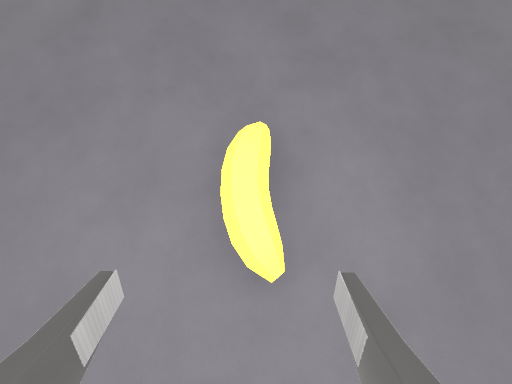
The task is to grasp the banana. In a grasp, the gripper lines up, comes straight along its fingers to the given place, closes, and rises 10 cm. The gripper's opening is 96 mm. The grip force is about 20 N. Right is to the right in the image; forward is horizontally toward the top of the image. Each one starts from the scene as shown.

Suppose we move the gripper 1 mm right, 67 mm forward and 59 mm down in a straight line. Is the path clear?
No.

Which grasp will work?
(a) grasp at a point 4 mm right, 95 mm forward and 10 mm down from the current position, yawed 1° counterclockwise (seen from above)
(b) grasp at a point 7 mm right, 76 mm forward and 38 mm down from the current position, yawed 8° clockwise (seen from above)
(b)

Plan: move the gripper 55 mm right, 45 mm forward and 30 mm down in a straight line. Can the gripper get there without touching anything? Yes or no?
No

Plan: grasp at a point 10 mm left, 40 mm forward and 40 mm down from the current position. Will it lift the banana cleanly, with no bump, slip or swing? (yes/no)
yes
